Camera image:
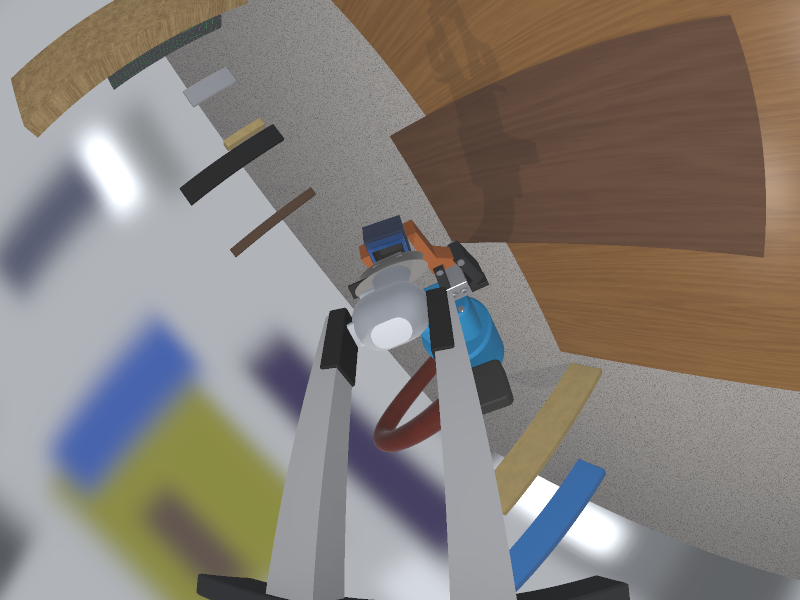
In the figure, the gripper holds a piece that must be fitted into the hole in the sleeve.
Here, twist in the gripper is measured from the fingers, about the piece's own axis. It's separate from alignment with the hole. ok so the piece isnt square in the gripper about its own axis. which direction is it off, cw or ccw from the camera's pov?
ccw

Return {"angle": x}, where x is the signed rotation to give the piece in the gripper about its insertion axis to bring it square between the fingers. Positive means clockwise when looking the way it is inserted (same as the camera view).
{"angle": 9}

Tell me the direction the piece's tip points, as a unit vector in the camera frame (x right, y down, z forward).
[-0.03, -0.34, 0.94]

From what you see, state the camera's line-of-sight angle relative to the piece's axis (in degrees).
14 degrees

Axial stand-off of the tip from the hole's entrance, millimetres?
11.3 mm

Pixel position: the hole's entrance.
[389, 255]

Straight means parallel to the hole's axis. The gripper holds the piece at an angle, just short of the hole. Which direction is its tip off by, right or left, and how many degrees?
Right, 2 degrees

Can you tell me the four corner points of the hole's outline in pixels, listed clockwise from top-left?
[373, 253], [400, 243], [405, 257], [379, 266]

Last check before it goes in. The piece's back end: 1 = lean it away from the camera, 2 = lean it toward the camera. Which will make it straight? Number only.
1

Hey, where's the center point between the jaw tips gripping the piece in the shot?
[390, 311]

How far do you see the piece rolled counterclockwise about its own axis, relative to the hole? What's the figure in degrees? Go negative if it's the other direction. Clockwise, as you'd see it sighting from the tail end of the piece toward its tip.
5

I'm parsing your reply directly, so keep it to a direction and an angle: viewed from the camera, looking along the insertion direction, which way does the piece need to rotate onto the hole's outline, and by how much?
clockwise 5°

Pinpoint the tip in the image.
[391, 265]

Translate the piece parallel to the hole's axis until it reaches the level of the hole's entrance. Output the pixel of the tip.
[388, 252]

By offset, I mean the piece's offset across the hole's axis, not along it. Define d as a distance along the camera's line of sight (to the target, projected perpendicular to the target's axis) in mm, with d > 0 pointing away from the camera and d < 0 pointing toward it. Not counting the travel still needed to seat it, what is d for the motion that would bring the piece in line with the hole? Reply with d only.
2.0

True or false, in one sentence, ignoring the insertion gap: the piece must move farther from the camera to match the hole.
True, it must move farther from the camera.

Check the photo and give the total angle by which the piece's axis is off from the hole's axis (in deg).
24 degrees
